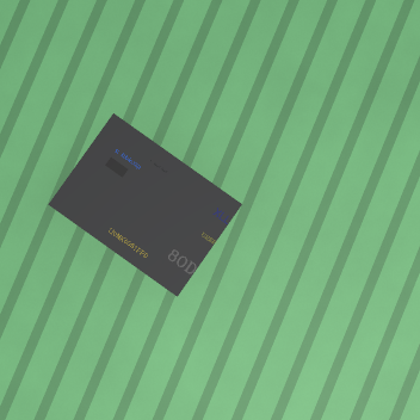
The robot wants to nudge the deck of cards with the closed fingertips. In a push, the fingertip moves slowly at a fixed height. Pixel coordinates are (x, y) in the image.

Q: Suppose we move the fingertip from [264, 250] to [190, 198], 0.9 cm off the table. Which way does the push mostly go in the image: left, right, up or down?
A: left

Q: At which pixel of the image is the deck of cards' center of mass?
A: [145, 203]

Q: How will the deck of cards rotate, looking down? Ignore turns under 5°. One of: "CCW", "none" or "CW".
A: CCW
